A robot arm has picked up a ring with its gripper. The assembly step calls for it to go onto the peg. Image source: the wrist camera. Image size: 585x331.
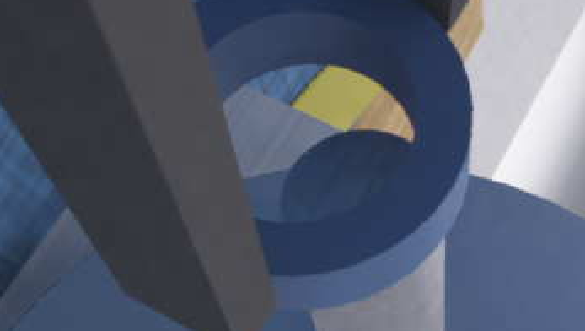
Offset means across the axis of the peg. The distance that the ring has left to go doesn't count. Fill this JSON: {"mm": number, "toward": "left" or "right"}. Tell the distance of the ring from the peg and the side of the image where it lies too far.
{"mm": 4, "toward": "left"}
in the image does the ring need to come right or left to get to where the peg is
right
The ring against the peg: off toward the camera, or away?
away
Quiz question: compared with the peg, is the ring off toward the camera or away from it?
Away from it
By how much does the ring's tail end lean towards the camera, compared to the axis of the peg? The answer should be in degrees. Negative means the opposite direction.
1.0
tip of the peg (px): [362, 201]
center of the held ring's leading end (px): [307, 159]
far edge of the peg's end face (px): [347, 130]
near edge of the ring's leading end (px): [335, 308]
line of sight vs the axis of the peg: 27.8°
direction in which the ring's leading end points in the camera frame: [0.04, 0.32, 0.95]
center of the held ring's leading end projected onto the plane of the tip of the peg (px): [312, 181]
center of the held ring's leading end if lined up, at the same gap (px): [359, 180]
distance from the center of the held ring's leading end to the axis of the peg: 0.005 m
